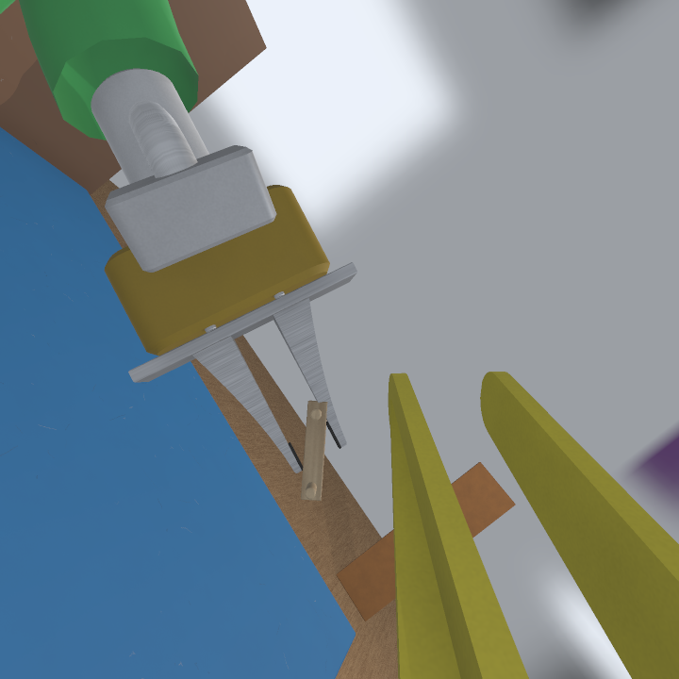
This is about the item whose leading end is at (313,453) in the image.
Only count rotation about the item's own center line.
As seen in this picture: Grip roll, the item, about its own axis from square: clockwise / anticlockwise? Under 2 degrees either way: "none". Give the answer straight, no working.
clockwise
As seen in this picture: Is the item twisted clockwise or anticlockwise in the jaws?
clockwise
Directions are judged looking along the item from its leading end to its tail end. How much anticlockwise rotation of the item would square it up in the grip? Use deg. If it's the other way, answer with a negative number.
32
